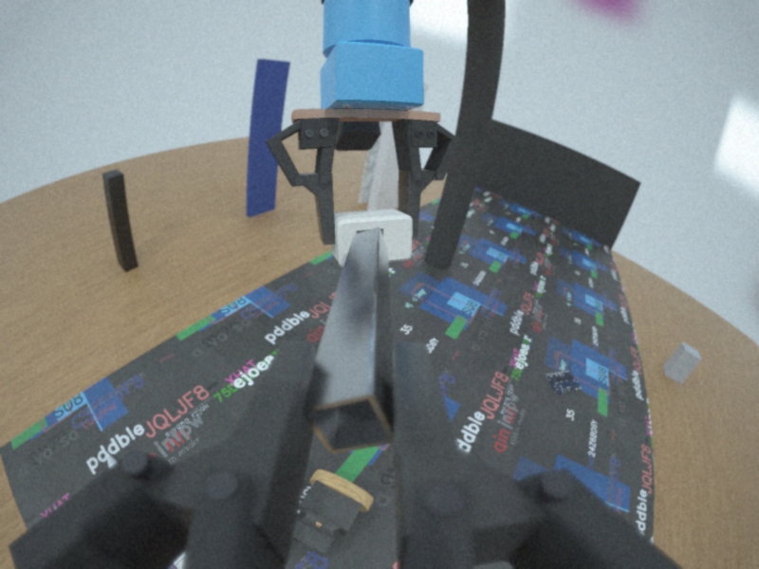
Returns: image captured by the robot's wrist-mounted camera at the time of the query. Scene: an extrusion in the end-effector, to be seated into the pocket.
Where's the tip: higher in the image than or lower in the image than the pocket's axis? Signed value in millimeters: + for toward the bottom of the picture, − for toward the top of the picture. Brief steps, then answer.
Tip at (370, 243), pocket at (370, 243)
Gap along the axis ≈ 17.5 mm
Pushed straight in, it lands at (362, 236)
Its miss has a component of 7.7 px toward the top of the picture
Scale that way ≈ 1.65 px/mm
Offset = 7.7 / 1.65 = 4.7 mm
Final answer: -4.7

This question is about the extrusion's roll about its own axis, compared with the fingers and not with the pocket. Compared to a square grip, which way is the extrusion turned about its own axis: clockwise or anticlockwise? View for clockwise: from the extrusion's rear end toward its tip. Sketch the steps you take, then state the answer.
Across its tip, its midline runs from (357, 248) to (384, 239)
Square in the fingers, that would run from (356, 243) to (384, 243)
So it's rolled about 19° anticlockwise
Final answer: Anticlockwise

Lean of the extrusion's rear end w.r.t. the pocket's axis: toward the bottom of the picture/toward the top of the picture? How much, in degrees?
Down, 1°

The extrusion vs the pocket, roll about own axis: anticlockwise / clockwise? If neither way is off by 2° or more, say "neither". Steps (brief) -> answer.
Across its tip, its midline runs from (357, 248) to (384, 239)
Matched to the pocket, that would run from (356, 243) to (384, 243)
So it's rolled about 19° anticlockwise
Final answer: Anticlockwise

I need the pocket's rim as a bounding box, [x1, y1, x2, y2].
[356, 228, 383, 258]

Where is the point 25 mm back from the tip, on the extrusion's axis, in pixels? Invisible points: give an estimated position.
(368, 259)

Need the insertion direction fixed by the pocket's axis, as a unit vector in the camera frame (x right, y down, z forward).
[-0.31, -0.36, 0.88]

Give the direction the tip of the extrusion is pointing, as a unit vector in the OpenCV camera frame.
[0.01, -0.40, 0.92]

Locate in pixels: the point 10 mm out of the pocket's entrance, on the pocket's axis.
(375, 247)

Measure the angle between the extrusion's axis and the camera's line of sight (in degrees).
17°

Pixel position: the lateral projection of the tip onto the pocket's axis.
(379, 251)
